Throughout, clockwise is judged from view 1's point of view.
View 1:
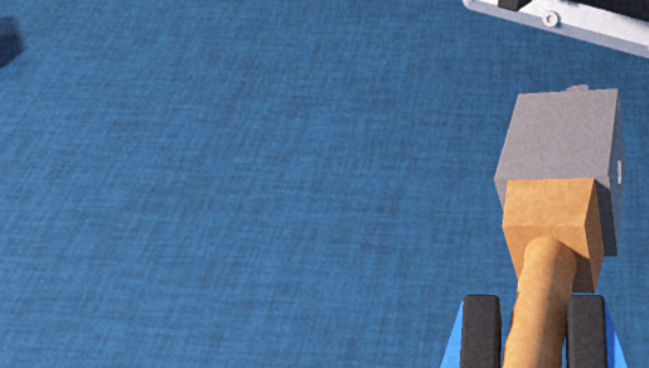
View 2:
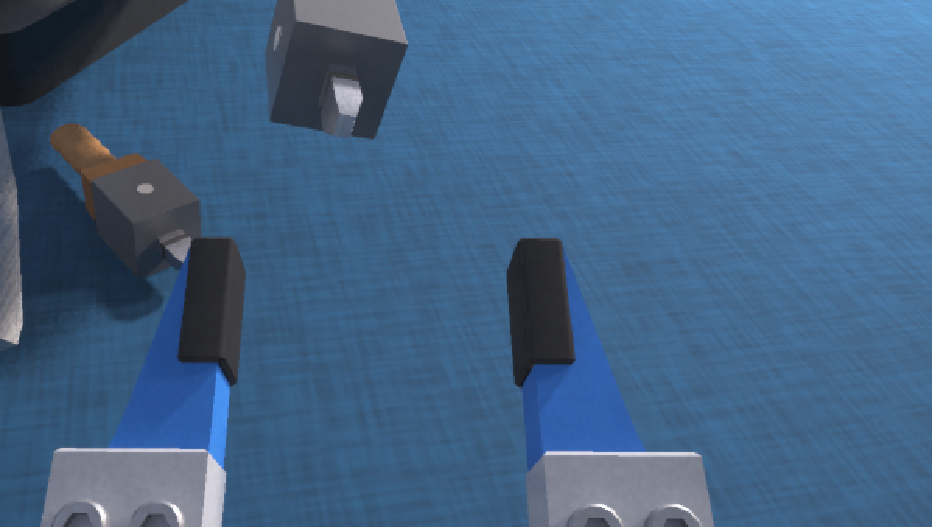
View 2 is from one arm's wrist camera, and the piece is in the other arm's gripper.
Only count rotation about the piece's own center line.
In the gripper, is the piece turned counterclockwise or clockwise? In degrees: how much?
counterclockwise, 10 deg

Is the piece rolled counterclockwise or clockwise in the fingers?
counterclockwise

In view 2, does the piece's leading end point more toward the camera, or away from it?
toward
